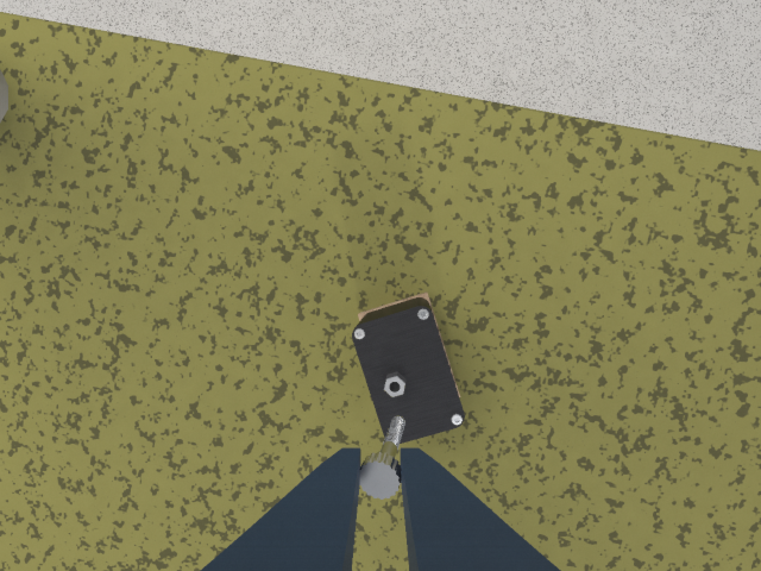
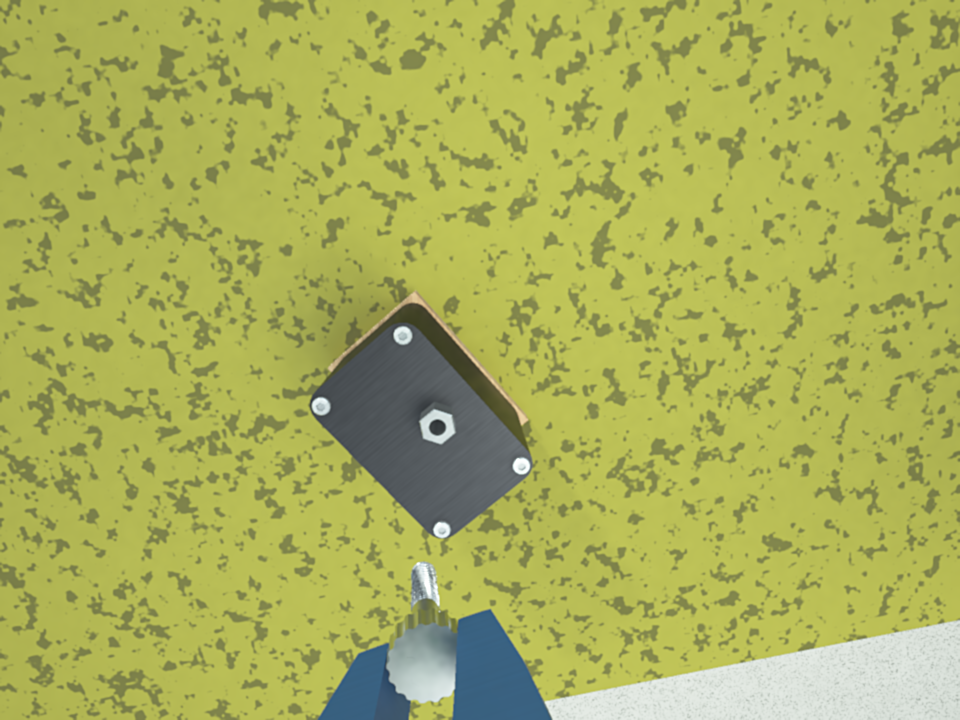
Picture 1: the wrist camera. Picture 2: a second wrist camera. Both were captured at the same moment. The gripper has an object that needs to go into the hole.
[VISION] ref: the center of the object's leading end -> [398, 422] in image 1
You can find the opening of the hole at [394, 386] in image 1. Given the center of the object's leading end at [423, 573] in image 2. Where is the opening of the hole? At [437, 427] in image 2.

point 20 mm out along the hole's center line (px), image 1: [393, 398]
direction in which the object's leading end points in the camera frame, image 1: [0.22, -0.21, 0.95]
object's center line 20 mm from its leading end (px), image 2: [425, 613]
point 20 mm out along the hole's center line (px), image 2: [435, 448]
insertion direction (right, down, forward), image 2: [-0.04, -0.23, 0.97]
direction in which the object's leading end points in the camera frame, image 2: [-0.12, -0.04, 0.99]
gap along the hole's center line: 74.8 mm
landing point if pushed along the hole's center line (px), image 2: [434, 452]
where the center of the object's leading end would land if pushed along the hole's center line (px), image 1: [402, 373]

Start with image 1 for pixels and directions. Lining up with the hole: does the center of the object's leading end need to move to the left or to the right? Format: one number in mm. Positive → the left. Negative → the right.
3.9

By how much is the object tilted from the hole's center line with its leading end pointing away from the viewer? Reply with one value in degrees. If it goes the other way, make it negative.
-9

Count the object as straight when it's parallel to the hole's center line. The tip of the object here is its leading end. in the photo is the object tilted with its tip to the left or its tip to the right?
right

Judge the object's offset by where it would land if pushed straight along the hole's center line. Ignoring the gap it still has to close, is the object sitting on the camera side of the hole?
Yes

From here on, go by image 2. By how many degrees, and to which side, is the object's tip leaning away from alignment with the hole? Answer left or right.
3 degrees, left

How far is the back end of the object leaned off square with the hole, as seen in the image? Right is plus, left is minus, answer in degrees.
3°
